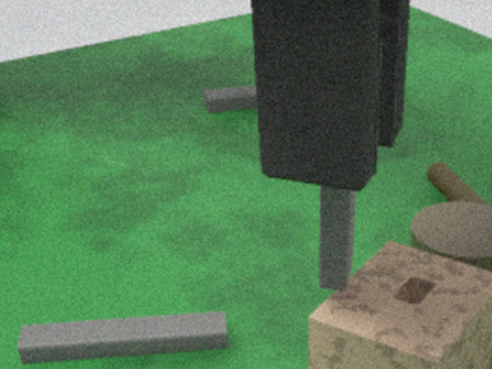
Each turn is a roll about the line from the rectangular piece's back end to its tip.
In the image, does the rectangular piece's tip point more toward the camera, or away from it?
Away
